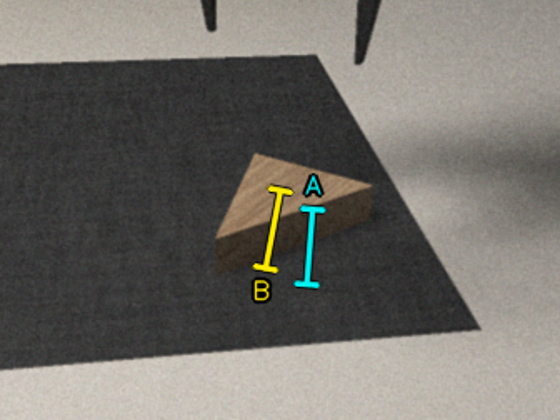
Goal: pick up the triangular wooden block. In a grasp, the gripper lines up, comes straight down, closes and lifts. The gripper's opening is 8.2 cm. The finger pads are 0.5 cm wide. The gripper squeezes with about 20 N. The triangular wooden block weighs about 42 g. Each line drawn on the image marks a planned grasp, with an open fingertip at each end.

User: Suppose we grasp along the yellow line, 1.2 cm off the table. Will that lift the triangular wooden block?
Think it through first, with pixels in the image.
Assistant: Open fingertips: (265, 268) and (280, 190)
Way in: a finger hits the triangular wooden block at (277, 174).
Answer: No.
